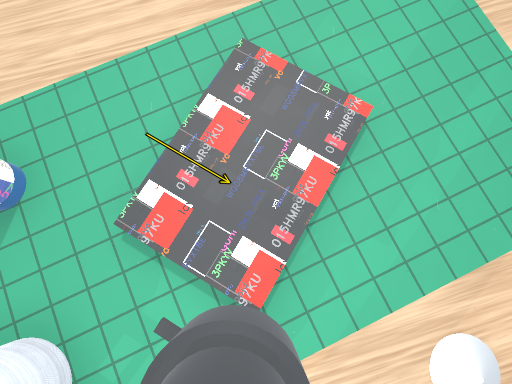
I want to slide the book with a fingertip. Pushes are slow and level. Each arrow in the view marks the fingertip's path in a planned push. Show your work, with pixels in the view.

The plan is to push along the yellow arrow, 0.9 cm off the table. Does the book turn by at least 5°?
Center of mass: [249, 166]
Path: [146, 134] to [229, 182]
Looking along the push, its line passes 2.3 cm right of the center of mass.
Pushing on the right turns it counterclockwise.
Answer: Yes
